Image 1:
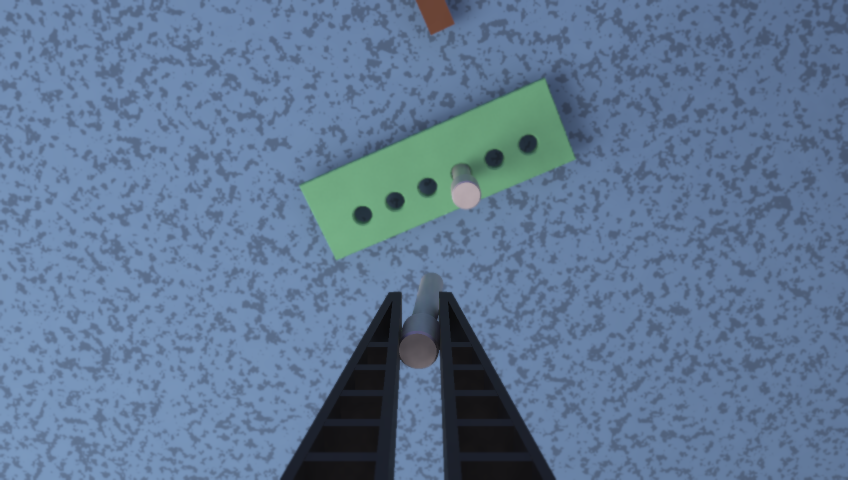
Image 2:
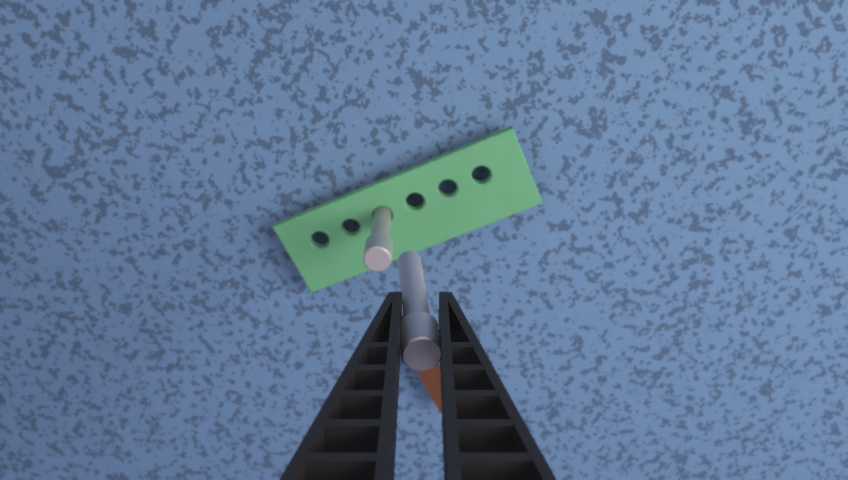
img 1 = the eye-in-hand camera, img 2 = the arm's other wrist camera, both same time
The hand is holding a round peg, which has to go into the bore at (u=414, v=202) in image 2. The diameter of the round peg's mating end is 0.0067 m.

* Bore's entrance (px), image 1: (428, 187)
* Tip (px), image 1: (431, 282)
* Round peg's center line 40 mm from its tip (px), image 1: (419, 340)
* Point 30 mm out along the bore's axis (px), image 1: (428, 207)
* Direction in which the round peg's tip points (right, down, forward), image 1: [0.08, -0.29, 0.95]
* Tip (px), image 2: (409, 260)
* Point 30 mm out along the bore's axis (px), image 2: (413, 237)
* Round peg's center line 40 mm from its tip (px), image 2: (420, 340)
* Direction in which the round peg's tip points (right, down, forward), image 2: [-0.08, -0.45, 0.89]
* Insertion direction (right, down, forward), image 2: [0.00, -0.45, 0.89]
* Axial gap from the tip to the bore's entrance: 6.97 cm
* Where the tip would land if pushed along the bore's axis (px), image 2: (412, 171)
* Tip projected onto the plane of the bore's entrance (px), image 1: (430, 219)
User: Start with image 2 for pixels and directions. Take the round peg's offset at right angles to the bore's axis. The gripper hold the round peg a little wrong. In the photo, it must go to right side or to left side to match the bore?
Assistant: Right side
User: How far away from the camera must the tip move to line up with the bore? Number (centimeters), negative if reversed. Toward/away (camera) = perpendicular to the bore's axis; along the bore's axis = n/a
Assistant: 1.26
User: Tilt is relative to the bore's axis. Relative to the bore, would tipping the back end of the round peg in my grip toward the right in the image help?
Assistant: No
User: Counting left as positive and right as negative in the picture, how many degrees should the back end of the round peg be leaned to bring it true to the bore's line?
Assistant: 5°
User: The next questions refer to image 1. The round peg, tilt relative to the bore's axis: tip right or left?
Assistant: Right
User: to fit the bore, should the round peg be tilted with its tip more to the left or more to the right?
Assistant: left
